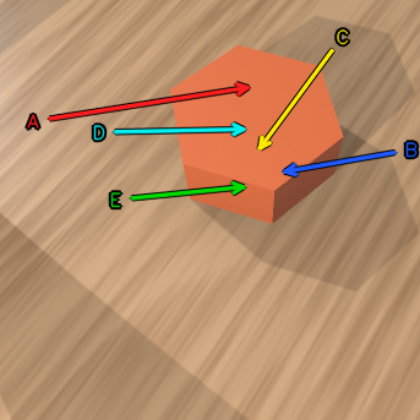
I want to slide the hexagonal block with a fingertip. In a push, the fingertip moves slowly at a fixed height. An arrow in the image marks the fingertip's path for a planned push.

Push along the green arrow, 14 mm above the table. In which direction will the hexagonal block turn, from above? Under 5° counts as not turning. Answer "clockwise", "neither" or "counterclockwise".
counterclockwise
